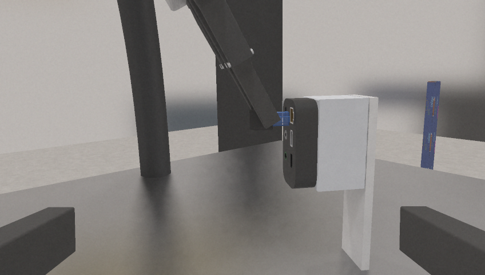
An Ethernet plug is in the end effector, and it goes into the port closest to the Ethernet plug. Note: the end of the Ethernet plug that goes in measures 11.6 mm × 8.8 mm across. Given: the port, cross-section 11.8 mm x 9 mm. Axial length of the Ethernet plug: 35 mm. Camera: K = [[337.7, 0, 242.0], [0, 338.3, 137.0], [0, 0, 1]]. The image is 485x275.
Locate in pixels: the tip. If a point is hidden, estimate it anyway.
(288, 118)
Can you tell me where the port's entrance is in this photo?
(291, 115)
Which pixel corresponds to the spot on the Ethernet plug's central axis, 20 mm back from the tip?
(265, 119)
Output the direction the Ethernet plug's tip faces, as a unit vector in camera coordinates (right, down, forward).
[0.99, -0.04, 0.10]
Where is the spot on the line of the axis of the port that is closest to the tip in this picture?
(287, 115)
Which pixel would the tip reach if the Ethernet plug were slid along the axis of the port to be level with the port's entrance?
(292, 118)
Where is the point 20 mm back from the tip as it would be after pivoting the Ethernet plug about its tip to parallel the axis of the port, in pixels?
(266, 119)
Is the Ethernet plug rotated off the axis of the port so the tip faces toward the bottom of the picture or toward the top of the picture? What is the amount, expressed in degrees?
0°
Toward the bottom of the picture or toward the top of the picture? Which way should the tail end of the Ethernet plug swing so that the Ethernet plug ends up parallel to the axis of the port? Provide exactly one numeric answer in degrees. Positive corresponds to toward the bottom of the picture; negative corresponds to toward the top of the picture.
0
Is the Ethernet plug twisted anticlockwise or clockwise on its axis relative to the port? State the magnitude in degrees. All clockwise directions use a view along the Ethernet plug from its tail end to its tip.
Can't tell exactly from this view: probably between 21° clockwise and 14° anticlockwise. A closer look or another angle would help.
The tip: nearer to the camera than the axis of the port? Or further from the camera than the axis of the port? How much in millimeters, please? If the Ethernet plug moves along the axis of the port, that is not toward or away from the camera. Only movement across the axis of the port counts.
Can't tell exactly from this view: probably between 6.0 mm nearer and 8.0 mm further. A closer look or another angle would help.
